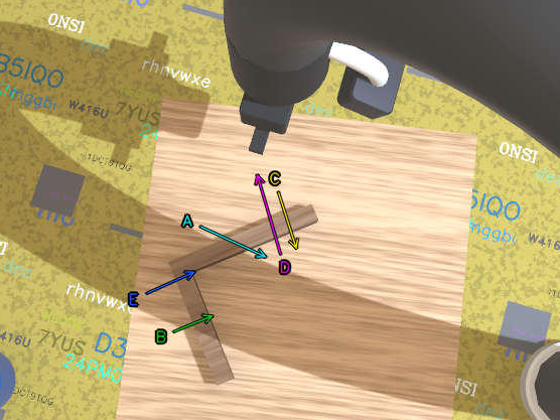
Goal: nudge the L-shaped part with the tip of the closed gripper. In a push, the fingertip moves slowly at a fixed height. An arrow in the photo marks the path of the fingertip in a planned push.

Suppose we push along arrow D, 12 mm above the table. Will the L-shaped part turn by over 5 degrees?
Yes
